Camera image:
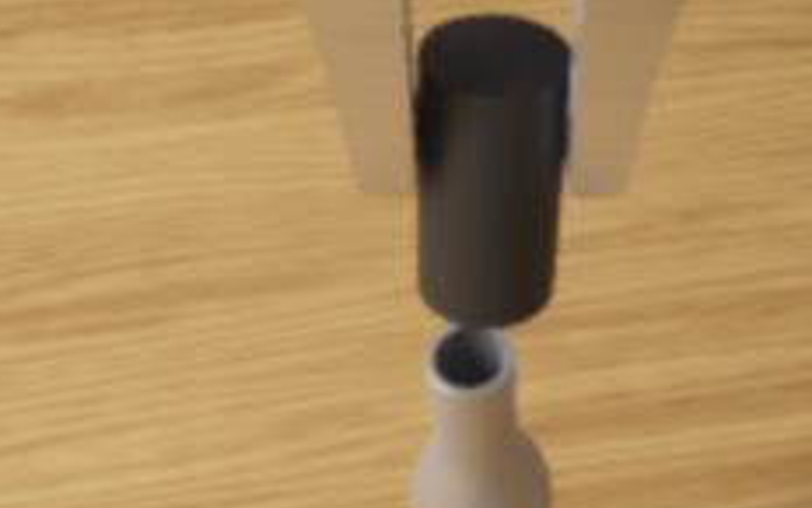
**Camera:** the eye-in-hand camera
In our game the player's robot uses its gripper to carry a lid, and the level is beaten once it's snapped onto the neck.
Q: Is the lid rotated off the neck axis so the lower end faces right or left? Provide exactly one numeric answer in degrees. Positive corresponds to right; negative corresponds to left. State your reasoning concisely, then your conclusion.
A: Lower end at (486, 284)
20 mm back along its center line: (492, 137)
If it were straight, that would be at (478, 167)
The difference has a component of 16.8 px right
At about 10.01 px/mm, that's 16.8 / 10.01 = 1.7 mm
Its tail end leans asin(1.7 / 20) = 5° that way, so its lower end points left
So: -5

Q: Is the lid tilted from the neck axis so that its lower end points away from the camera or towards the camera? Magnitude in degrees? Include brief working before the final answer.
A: If it were straight, the lid would be seen about 35° from end-on
It's seen about 48° from end-on
Its tail end leans 48 - 35 = 13° away from the camera, so its lower end points towards the camera
So: 13 deg towards

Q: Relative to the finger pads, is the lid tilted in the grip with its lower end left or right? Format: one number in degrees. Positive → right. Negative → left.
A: -2

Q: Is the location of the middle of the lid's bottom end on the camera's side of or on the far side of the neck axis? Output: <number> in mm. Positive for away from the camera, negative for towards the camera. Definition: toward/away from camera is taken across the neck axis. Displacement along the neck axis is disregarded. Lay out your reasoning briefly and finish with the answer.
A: Lower end at (486, 284), neck at (470, 357)
Gap along the axis ≈ 17.8 mm
Pushed straight on, it lands at (491, 370)
Its miss has a component of 15.0 px towards the camera
Scale that way ≈ 7.04 px/mm
Offset = 15.0 / 7.04 = 2.1 mm
So: -2.1
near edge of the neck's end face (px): (472, 395)
